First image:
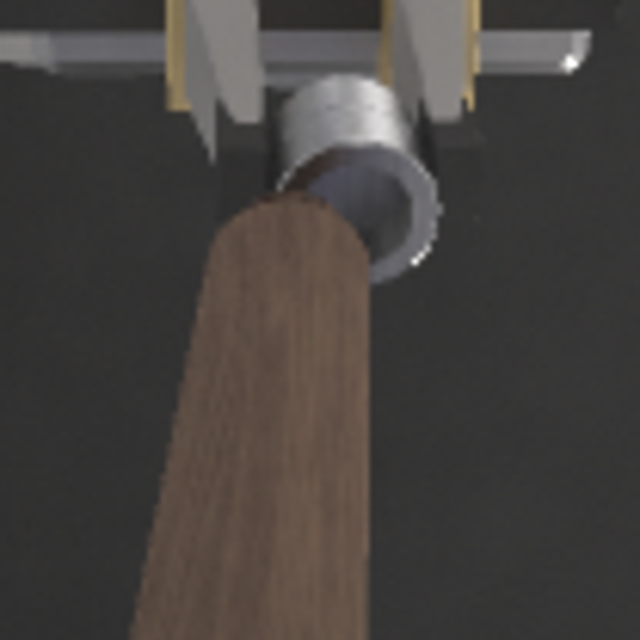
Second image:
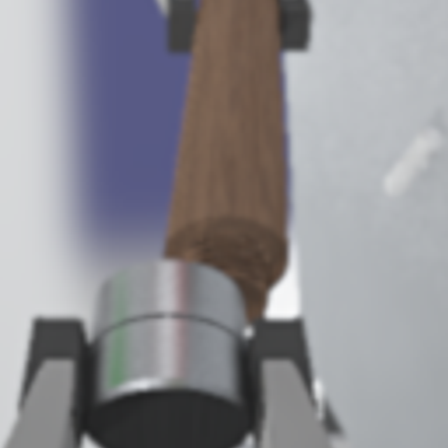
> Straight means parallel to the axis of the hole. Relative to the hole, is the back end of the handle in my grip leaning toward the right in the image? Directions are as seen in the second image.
Yes

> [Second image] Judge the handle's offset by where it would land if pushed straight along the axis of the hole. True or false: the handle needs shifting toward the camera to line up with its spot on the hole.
True

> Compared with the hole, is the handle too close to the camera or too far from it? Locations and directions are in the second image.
Too far

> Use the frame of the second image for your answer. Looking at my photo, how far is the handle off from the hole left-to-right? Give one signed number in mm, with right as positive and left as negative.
+9.1 mm

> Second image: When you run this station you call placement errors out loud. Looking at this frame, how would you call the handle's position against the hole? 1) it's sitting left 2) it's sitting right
2

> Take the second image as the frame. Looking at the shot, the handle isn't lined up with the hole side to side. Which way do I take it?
Left
